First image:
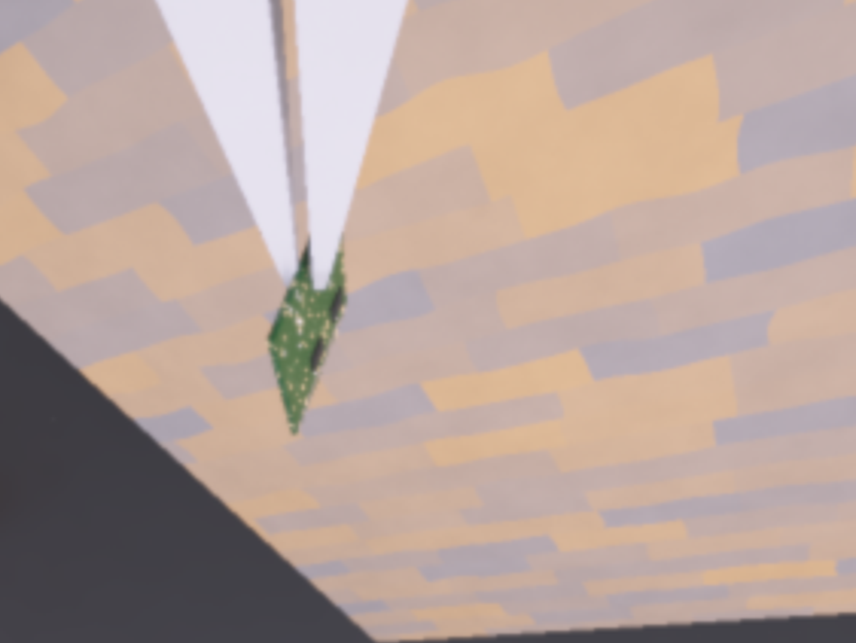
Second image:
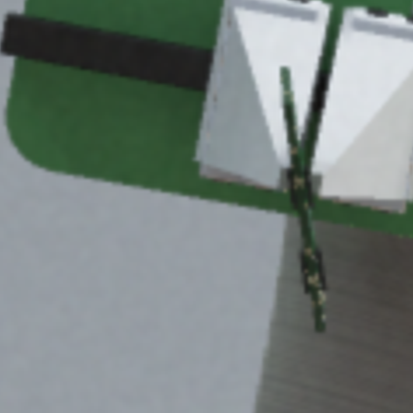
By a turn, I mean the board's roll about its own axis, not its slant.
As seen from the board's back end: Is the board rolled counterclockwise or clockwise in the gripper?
Clockwise

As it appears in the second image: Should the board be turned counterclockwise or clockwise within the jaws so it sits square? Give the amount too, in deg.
19° clockwise

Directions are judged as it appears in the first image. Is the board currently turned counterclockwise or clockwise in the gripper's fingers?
Clockwise
